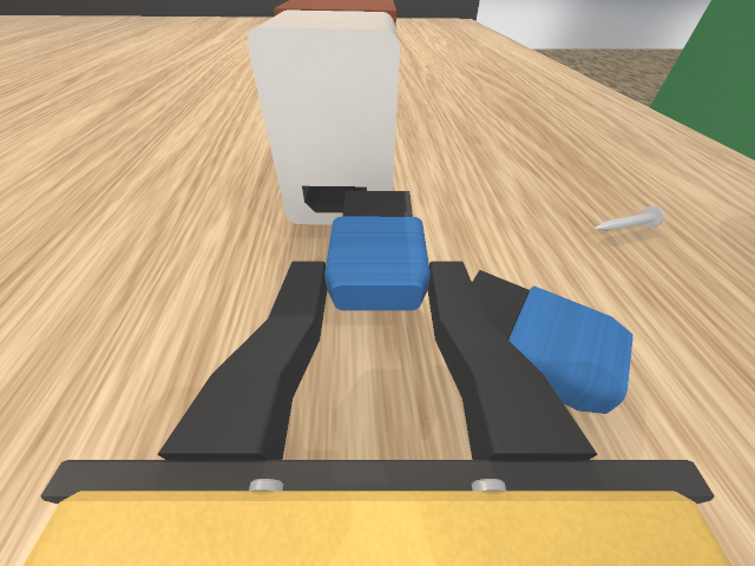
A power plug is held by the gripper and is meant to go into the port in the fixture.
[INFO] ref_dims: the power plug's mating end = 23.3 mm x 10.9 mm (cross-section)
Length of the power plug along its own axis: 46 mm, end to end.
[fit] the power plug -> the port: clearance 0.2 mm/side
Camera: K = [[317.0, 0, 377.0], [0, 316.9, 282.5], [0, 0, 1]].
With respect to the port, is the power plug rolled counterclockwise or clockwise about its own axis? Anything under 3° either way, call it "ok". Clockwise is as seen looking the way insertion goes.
ok

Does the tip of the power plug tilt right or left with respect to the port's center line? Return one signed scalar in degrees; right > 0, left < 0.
-0.1

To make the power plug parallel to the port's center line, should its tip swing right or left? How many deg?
right, 0.1°

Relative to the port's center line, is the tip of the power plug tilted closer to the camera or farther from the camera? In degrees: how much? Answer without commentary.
closer, 2.2°

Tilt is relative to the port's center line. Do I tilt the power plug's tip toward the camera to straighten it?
No.

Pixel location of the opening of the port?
(335, 200)

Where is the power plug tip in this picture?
(377, 203)

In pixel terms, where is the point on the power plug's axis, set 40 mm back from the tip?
(377, 282)

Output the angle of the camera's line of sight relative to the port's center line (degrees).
32.1°

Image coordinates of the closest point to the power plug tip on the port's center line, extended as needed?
(335, 202)
